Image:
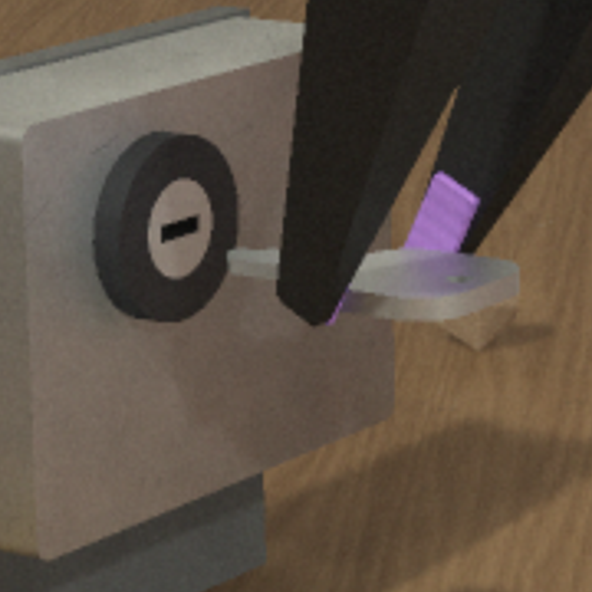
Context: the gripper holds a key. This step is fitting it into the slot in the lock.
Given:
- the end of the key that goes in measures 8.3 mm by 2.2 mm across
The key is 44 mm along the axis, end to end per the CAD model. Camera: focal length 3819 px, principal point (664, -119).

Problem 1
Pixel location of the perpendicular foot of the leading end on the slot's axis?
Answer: (225, 235)
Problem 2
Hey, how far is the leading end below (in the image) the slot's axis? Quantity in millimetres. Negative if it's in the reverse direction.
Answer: 3.0
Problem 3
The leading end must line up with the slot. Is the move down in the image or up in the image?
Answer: Up
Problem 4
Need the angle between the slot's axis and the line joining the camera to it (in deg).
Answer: 51.7
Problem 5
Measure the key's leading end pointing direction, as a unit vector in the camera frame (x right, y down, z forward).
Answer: [-0.85, -0.06, 0.53]
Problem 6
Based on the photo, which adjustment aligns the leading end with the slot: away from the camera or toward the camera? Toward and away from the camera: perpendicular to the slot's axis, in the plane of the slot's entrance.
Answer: Toward
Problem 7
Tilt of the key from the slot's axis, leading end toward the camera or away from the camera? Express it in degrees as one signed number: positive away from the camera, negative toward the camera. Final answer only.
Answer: 0.0
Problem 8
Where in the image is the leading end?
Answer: (233, 257)
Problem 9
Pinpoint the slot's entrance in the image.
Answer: (180, 228)
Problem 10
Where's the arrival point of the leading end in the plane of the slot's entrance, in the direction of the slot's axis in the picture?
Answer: (187, 250)
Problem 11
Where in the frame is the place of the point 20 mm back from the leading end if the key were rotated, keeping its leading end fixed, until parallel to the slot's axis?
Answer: (346, 273)
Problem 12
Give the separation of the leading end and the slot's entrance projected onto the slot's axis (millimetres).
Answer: 8.3
